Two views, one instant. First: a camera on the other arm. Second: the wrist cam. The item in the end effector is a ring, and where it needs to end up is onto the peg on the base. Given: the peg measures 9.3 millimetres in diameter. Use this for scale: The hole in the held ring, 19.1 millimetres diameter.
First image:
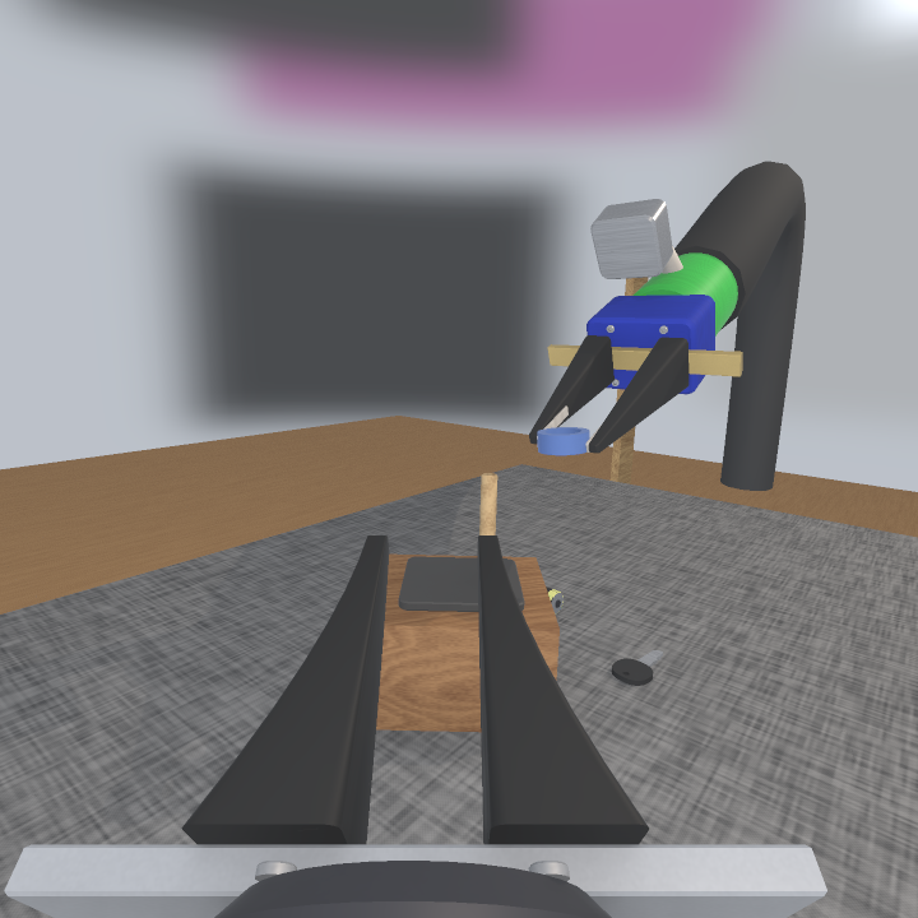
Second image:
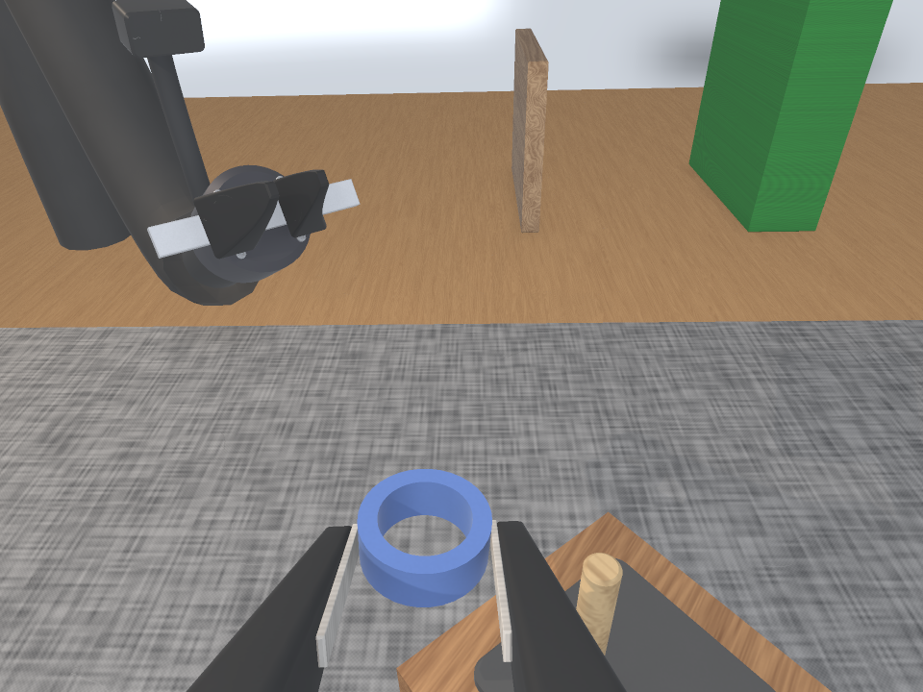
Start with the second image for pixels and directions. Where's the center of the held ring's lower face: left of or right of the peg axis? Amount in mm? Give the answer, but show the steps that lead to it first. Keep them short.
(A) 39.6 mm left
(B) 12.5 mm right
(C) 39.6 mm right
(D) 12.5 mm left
Leading end at [424, 550], peg at [603, 566]
Gap along the axis ≈ 18.2 mm
Pushed straight on, it lands at [428, 600]
Its miss has a component of 172.2 px left
Scale that way ≈ 4.35 px/mm
Offset = 172.2 / 4.35 = 39.6 mm
Answer: A

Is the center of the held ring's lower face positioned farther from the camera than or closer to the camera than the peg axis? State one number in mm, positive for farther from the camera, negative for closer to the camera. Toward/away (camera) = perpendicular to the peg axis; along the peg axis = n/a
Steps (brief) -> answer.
The second image: leading end at [424, 550], peg at [603, 566]
The first image: leading end at [563, 450], peg at [489, 474]
Let g be the gap along the axis, d the offset away from the second image's camera, and s the offset to the right in the second image
s ≈ -39.6 mm
In the second image it looks -6.4 mm out along the axis: 0.6 g + 0.78 d + 0.17 s = -6.4
In the first image it looks 13.8 mm out along the axis: 0.97 g - 0.18 d + 0.16 s = 13.8
Solving: g = 18.2 mm, d = -13.6 mm
Answer: -13.6

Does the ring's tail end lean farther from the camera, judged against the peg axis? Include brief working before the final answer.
If it were straight, the ring would be seen about 37° from end-on
It's seen about 39° from end-on
Its tail end leans 39 - 37 = 2° farther from the camera, so its leading end points closer to the camera
Answer: Yes

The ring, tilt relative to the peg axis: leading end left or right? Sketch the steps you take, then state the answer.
Leading end at [424, 550]
10 mm back along its center line: [425, 517]
If it were straight, that would be at [421, 519]
The difference has a component of 3.2 px right
At about 4.94 px/mm, that's 3.2 / 4.94 = 0.6 mm
Its tail end leans asin(0.6 / 10) = 3° that way, so its leading end points left
Answer: Left
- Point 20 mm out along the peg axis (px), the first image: [490, 439]
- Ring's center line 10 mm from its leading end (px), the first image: [563, 431]
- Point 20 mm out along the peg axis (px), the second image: [613, 510]
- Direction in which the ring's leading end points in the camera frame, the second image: [-0.05, 0.84, 0.54]
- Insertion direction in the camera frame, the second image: [0.02, 0.82, 0.58]
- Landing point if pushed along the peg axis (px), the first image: [561, 484]

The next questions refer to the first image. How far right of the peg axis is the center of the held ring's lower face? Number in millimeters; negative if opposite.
39.3

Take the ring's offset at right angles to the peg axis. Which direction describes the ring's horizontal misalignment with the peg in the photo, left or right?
Right

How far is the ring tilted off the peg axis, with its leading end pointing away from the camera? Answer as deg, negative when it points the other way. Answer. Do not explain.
0

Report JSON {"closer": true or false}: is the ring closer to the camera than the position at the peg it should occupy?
{"closer": true}
